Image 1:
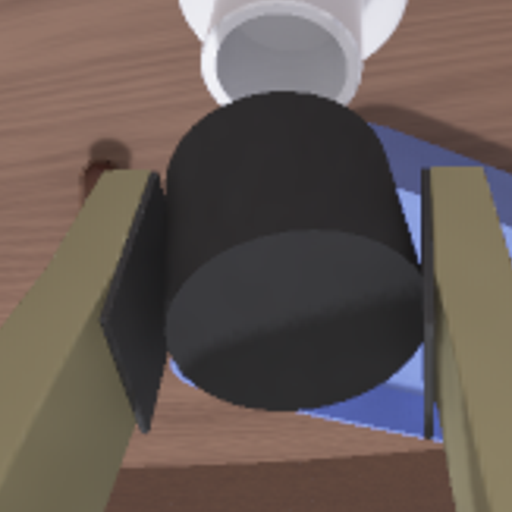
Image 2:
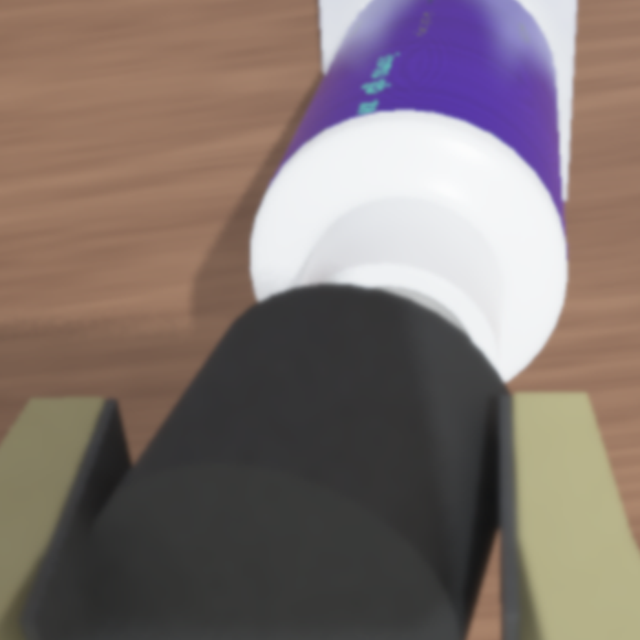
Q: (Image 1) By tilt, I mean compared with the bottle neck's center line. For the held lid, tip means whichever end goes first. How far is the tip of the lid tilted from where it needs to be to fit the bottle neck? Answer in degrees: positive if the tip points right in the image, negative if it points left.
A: -8°
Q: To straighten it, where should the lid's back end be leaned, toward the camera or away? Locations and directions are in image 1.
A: It should be leaned away from the camera.
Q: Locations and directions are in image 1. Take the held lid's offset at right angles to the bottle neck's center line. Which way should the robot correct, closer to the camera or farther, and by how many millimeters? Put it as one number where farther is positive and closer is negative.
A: -4.6 mm
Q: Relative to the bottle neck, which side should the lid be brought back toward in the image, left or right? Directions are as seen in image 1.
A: Left
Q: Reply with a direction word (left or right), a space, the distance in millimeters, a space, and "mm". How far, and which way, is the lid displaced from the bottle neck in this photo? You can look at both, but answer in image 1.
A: right 1.2 mm
